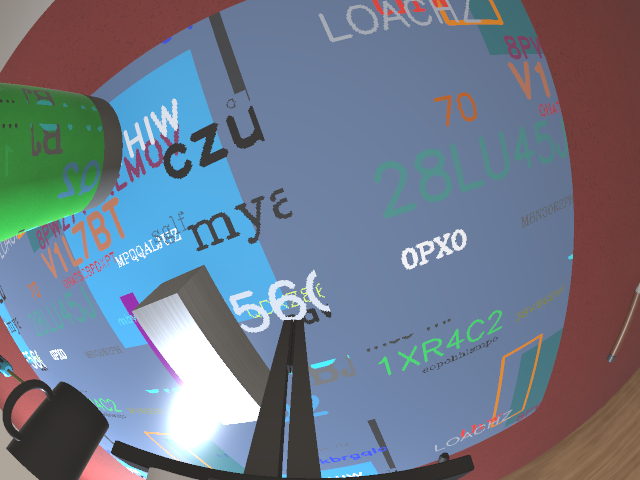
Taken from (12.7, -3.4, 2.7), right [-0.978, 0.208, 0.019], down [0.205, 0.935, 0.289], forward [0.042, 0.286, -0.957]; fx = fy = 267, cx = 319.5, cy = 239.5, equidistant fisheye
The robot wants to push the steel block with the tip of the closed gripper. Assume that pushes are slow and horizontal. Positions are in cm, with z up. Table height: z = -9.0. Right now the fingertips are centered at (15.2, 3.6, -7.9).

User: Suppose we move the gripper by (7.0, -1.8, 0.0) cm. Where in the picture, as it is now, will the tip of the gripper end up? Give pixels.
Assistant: (159, 309)

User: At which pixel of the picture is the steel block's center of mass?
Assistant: (211, 353)

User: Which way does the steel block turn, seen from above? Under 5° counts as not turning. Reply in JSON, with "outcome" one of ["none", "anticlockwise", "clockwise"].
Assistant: {"outcome": "anticlockwise"}

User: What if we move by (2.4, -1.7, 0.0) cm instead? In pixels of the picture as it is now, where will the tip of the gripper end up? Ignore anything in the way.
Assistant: (235, 301)
